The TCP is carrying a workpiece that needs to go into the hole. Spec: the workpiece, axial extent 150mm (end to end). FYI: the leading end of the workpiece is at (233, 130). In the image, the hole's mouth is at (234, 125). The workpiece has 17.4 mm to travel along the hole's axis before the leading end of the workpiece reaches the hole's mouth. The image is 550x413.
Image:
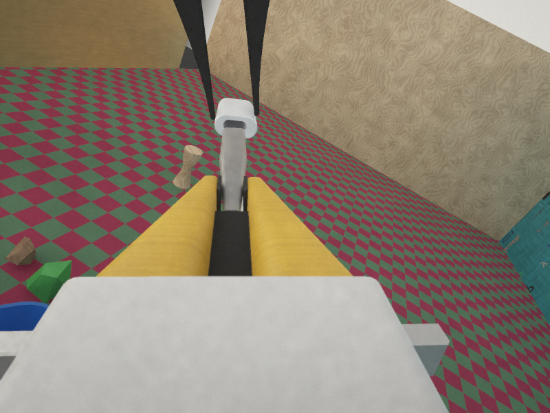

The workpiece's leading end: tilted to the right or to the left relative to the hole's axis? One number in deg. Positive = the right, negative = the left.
0

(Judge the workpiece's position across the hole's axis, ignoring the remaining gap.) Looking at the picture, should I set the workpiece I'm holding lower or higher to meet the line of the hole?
lower

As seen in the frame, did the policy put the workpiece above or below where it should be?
Above
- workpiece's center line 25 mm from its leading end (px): (233, 142)
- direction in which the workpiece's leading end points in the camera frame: [-0.09, -0.49, 0.87]
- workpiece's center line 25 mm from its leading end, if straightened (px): (233, 141)
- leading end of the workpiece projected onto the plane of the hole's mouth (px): (234, 123)
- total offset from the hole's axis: 1.8 mm
